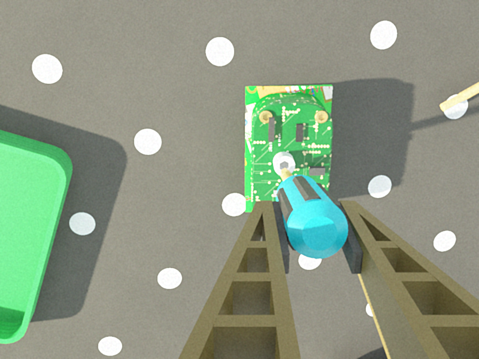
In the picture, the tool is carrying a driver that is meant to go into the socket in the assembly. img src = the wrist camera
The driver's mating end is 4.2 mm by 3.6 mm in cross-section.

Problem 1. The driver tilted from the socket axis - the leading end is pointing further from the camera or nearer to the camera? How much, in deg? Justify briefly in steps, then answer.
If it were straight, the driver would be seen about 21° from end-on
It's seen about 10° from end-on
Its back end leans 21 - 10 = 11° nearer to the camera, so its leading end points further from the camera
Final answer: further, 11 degrees
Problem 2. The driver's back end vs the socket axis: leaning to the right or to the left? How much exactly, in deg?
right, 3 degrees
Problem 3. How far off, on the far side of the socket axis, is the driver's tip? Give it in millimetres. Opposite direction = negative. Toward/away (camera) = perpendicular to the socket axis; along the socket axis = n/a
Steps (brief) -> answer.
Leading end at [284, 172], socket at [284, 166]
Gap along the axis ≈ 2.1 mm
Pushed straight in, it lands at [284, 171]
Its miss has a component of 4.7 px further from the camera
Scale that way ≈ 2.25 px/mm
Offset = 4.7 / 2.25 = 2.1 mm
Final answer: 2.1
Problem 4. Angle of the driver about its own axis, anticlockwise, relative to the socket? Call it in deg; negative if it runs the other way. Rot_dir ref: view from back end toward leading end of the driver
0
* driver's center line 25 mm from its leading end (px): [290, 182]
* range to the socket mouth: 20.6 cm
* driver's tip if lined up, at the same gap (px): [285, 167]
